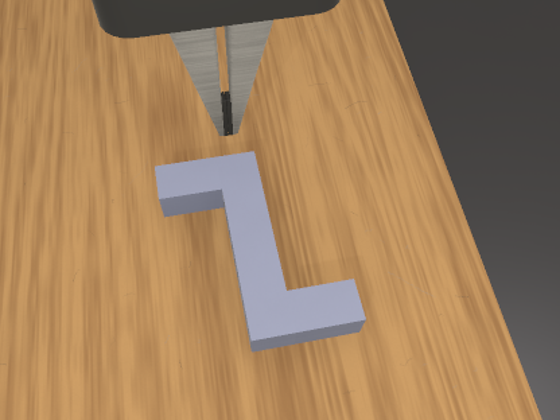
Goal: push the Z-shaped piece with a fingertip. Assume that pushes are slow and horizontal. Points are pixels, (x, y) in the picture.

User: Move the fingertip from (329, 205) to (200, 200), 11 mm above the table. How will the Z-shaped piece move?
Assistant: It slides, and turns counterclockwise by about 30° (seen from above).
